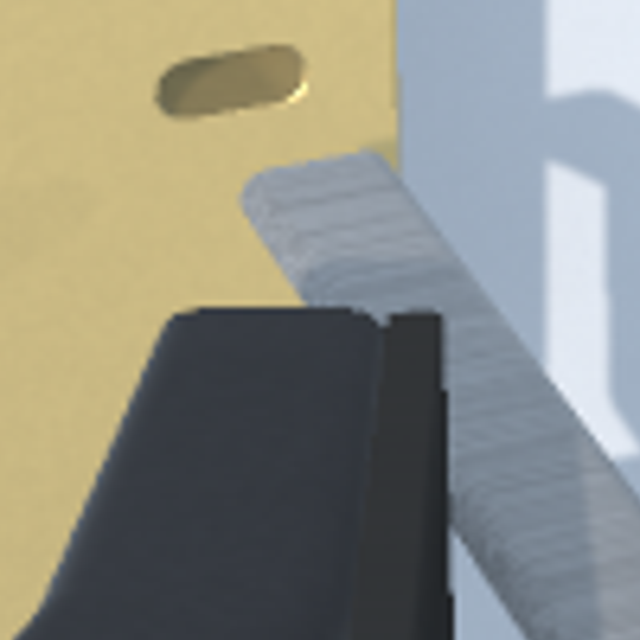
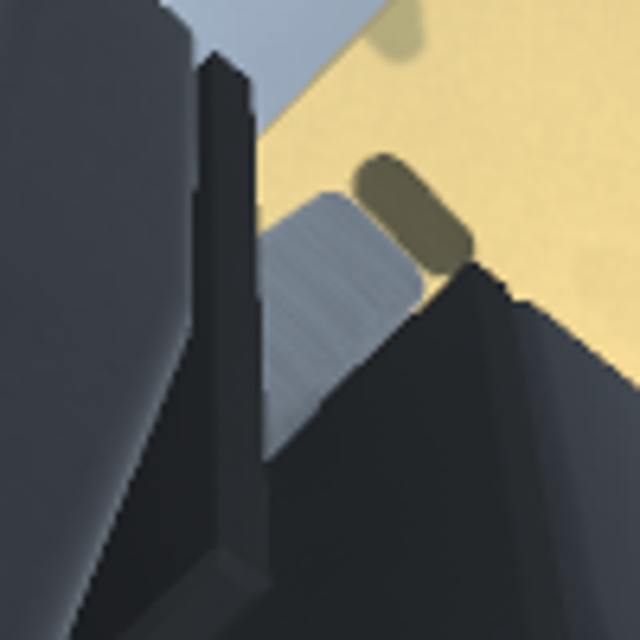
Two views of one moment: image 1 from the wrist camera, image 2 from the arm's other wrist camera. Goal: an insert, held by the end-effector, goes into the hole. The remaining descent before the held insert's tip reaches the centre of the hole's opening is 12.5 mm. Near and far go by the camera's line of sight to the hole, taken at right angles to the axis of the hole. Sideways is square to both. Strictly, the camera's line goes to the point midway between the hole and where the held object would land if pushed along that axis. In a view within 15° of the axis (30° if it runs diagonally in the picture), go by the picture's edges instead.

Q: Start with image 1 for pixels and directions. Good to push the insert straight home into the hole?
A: Yes. It's lined up and straight, so guide it straight in.
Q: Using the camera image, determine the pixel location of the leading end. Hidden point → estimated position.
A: (312, 181)
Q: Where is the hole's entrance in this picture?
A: (233, 83)
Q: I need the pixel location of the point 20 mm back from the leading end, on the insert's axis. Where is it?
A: (454, 382)
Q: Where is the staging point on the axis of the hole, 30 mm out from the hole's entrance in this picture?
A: (437, 346)
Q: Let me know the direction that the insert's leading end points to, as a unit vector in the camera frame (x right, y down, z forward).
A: [-0.39, -0.53, 0.75]
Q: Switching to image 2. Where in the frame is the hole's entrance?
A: (413, 215)
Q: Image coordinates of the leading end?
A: (365, 251)
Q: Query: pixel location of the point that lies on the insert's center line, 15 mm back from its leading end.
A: (312, 296)
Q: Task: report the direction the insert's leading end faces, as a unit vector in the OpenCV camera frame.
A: [0.23, -0.15, 0.96]
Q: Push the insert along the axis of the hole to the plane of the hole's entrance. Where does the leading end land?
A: (410, 216)
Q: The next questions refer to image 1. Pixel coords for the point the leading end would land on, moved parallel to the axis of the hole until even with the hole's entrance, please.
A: (234, 81)
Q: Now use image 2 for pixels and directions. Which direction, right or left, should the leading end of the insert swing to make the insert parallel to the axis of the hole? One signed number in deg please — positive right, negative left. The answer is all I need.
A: 2
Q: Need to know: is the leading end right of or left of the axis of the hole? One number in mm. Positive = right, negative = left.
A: -0.1
